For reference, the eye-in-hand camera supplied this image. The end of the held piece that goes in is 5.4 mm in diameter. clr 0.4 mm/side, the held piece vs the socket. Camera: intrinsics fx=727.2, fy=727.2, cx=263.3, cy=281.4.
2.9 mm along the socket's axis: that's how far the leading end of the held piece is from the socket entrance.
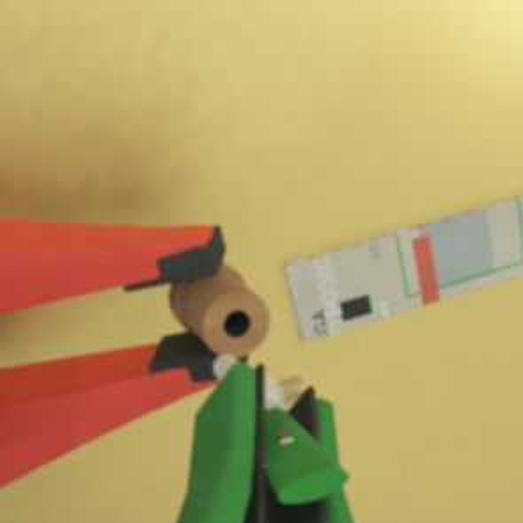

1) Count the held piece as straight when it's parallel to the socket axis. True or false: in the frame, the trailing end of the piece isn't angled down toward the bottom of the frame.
True

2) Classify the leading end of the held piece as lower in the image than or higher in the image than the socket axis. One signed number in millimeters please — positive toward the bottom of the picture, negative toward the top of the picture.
7.9

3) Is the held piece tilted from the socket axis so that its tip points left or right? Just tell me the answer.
Right

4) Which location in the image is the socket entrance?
(237, 324)

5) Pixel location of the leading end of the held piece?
(225, 366)

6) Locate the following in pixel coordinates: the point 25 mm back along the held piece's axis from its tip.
(253, 404)

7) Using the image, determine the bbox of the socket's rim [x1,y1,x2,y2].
[223, 310, 250, 337]

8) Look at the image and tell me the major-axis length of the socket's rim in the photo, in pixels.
29

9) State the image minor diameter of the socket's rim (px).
26

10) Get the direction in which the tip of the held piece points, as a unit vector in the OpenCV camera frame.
[-0.25, -0.16, 0.96]

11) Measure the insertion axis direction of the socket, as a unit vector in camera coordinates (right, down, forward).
[-0.37, -0.25, 0.90]

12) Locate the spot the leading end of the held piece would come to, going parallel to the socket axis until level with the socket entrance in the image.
(221, 361)

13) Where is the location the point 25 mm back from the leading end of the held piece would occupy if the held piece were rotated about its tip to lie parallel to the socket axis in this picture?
(270, 416)

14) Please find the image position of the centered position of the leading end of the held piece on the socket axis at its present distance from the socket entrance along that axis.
(241, 328)

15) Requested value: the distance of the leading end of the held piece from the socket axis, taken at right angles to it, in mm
8.7
